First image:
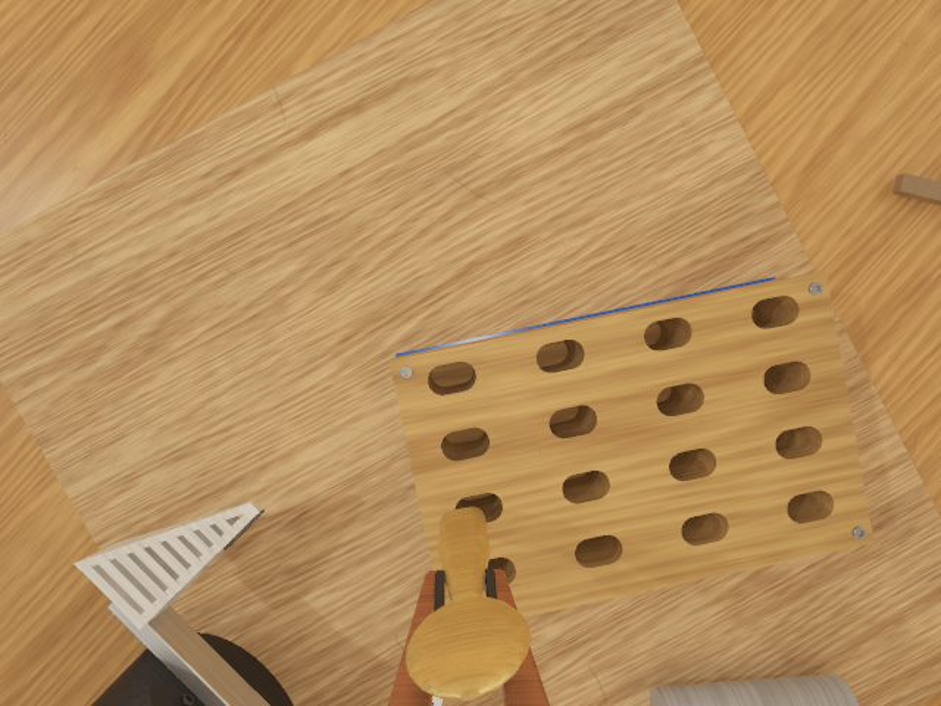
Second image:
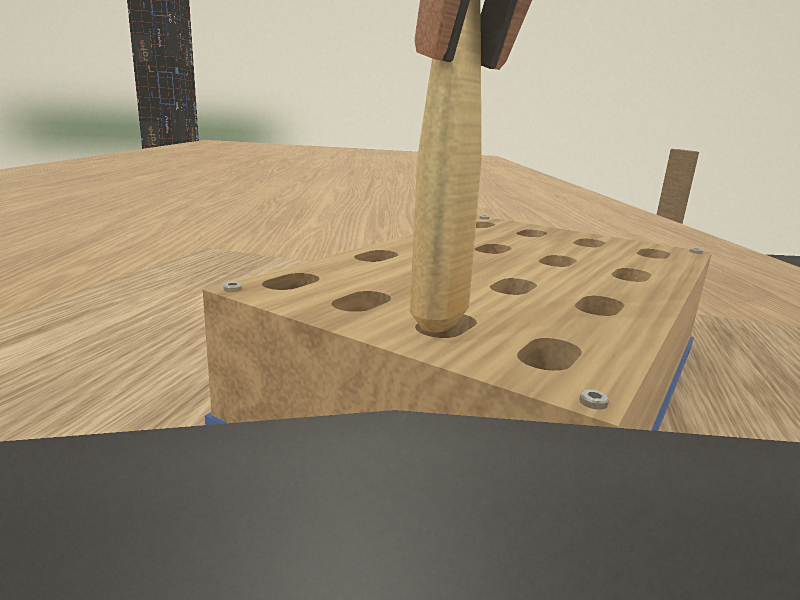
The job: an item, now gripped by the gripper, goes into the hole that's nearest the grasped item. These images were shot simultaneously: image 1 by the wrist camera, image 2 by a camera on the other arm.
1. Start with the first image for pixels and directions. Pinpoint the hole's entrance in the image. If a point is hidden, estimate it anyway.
(478, 509)

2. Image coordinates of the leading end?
(462, 518)

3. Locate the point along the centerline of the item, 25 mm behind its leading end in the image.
(463, 540)

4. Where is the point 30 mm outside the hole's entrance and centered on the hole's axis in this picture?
(482, 536)

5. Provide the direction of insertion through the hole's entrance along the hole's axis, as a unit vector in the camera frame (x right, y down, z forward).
[-0.02, -0.04, 1.00]

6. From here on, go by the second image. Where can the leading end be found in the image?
(438, 325)

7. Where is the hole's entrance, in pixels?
(446, 324)

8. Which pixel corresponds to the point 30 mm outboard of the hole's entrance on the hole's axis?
(457, 198)

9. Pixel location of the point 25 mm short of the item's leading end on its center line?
(446, 215)

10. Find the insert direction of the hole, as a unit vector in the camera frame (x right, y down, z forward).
[-0.05, 0.94, 0.34]

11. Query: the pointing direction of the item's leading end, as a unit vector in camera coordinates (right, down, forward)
[-0.04, 0.95, 0.32]

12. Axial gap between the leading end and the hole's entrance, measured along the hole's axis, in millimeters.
2.1 mm

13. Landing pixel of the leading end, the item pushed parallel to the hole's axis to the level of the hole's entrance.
(438, 333)

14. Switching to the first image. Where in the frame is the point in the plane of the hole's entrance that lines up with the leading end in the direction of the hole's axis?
(462, 516)

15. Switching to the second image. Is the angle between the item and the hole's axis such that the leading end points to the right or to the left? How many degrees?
0.9° right

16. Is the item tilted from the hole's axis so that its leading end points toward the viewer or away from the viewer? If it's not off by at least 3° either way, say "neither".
neither

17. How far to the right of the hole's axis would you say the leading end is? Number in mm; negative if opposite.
-1.8

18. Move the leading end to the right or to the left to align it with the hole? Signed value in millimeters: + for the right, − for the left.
1.8

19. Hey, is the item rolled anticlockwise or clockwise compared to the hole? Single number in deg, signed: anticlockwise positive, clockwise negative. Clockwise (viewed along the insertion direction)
-1.2

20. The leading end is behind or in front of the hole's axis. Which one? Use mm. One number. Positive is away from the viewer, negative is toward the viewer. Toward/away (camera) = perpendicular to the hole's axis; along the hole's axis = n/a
-6.5

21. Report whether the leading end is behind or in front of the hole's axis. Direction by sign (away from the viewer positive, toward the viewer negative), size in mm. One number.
-6.5

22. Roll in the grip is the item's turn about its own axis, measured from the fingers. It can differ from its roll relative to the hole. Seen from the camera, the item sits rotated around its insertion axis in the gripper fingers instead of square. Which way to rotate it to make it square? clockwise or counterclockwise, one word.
clockwise

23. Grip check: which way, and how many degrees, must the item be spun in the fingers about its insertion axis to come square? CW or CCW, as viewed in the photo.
CW 9.0°
